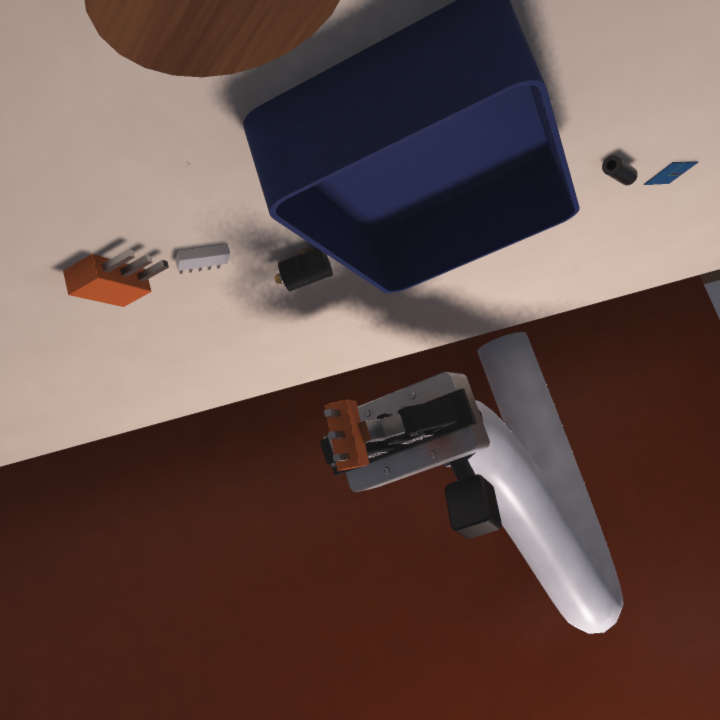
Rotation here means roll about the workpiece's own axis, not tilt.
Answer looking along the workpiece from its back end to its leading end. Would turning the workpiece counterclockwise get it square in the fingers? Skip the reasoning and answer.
no
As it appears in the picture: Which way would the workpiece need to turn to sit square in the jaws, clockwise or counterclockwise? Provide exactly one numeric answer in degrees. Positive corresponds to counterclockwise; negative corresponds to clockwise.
7
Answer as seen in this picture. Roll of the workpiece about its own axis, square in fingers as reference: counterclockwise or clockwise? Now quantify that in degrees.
7 degrees clockwise
